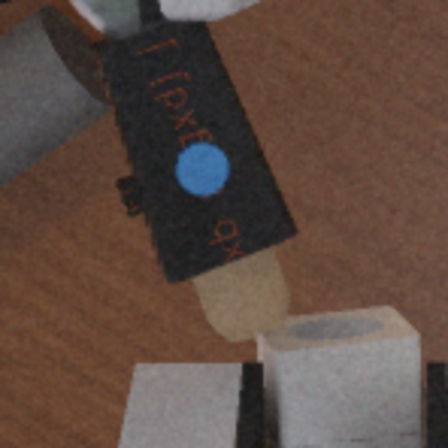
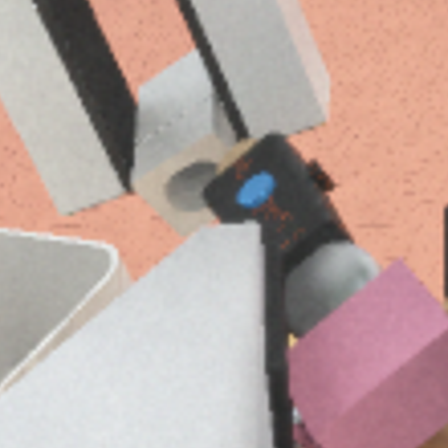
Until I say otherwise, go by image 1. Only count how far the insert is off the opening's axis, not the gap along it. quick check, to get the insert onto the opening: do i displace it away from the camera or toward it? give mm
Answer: away from the camera, 1.7 mm

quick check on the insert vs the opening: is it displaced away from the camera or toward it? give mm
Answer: toward the camera, 1.7 mm

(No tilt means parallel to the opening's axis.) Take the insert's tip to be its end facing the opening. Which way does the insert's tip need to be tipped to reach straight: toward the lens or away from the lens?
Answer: Toward the lens, by 2°.

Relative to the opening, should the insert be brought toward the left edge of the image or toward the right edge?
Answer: It should be brought toward the right edge.

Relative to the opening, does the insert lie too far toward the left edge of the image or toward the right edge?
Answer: It lies too far toward the left edge.

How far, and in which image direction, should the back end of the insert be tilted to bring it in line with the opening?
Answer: 16° to the right
